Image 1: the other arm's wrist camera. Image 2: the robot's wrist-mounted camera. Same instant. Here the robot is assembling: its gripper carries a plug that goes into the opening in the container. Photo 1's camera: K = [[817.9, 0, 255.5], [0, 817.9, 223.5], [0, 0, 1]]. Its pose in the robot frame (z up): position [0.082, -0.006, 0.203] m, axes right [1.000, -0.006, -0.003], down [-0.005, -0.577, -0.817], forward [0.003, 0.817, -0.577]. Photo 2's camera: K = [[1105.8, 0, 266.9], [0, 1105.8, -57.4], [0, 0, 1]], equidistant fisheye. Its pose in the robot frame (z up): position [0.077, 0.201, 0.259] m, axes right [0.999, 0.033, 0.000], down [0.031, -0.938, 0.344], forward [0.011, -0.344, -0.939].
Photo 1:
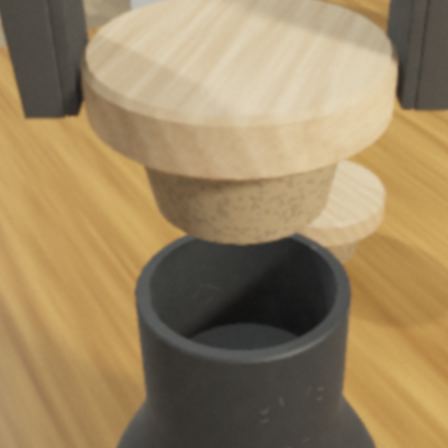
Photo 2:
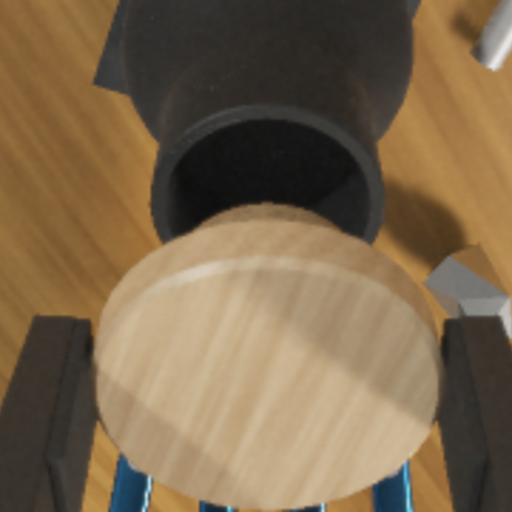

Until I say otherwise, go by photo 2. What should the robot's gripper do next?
It's lined up and straight, so slide it straight in.
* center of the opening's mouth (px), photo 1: (243, 284)
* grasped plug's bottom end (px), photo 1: (241, 192)
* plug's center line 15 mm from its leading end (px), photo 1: (240, 107)
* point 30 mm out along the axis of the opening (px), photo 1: (240, 130)
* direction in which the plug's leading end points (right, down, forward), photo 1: [0.00, 0.82, 0.58]
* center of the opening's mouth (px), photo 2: (267, 208)
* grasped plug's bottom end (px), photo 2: (267, 282)
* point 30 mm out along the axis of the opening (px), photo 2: (267, 330)
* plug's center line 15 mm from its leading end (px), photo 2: (267, 350)
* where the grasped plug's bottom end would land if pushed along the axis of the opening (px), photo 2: (267, 209)
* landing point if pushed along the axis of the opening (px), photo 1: (243, 285)
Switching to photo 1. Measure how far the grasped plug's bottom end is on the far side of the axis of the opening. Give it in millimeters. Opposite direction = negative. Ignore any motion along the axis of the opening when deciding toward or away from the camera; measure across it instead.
0
